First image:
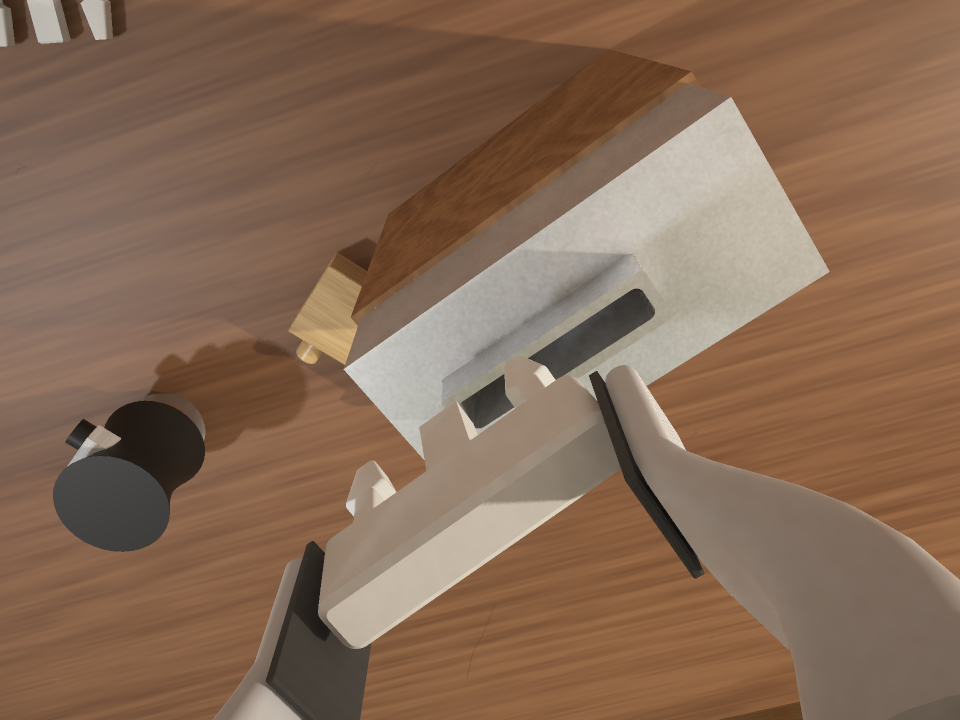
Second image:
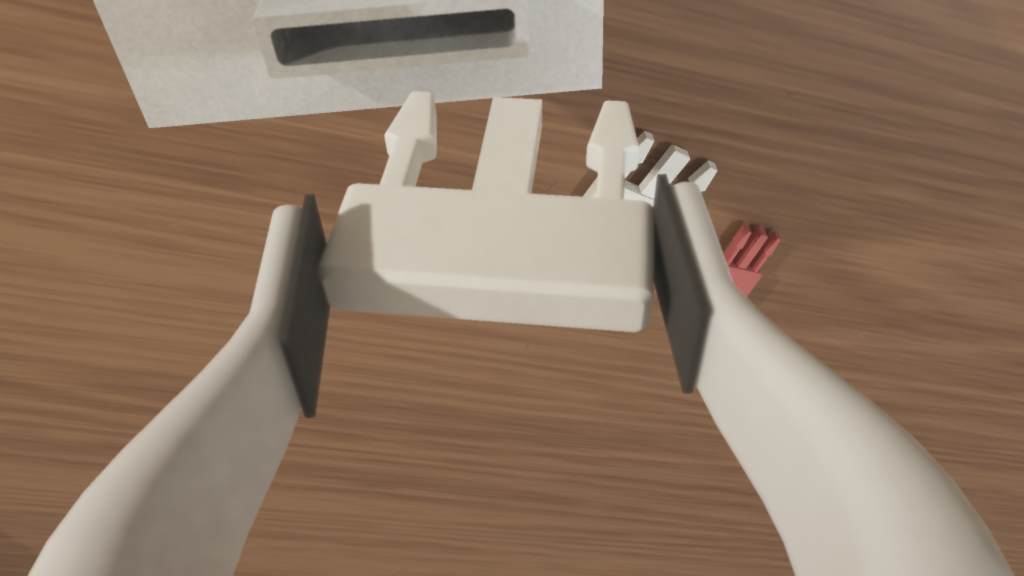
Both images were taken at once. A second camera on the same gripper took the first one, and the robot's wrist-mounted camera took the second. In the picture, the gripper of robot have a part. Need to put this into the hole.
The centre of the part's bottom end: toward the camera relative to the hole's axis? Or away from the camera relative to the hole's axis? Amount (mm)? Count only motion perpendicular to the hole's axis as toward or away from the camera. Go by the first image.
3.1 mm away
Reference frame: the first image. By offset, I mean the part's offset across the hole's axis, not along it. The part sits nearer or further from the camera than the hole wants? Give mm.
Further, 3.1 mm.
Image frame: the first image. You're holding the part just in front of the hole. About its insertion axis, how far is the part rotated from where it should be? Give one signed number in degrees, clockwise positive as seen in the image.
+2°
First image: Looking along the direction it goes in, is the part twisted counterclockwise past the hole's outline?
No.
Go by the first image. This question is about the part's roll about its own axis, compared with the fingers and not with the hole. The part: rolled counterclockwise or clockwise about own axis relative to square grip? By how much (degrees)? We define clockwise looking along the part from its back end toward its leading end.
0°
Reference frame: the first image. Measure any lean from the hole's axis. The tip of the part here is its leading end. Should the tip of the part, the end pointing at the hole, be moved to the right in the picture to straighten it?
Yes
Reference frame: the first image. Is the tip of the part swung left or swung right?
It's swung left.
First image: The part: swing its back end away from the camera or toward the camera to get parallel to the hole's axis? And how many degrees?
9° away
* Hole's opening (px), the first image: (554, 361)
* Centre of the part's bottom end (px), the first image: (446, 424)
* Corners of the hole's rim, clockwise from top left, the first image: (455, 406), (638, 285), (658, 314), (476, 431)
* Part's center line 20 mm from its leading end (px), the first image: (459, 475)
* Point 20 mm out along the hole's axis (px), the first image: (569, 418)
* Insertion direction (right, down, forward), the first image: [-0.01, -0.41, 0.91]
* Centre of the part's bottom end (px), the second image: (518, 109)
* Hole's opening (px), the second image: (394, 37)
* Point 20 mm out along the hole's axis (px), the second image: (389, 110)
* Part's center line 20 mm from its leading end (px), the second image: (500, 204)
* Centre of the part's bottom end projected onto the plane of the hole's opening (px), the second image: (512, 66)
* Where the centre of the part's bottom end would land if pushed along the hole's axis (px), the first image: (447, 388)
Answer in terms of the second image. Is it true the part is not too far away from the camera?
No
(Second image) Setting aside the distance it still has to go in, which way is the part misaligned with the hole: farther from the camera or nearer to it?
Farther
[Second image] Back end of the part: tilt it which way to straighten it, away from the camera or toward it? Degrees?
Toward the camera, 5°
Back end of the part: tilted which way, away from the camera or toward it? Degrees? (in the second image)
Away from the camera, 5°
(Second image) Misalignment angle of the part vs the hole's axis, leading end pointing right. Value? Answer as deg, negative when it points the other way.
10
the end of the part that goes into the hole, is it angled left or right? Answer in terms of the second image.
right
